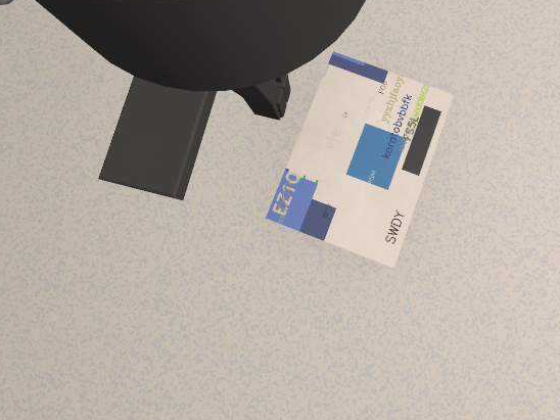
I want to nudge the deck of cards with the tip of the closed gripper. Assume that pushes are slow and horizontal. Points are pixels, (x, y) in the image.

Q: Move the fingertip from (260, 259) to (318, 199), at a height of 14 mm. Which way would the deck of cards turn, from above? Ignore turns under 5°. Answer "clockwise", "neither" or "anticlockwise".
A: neither
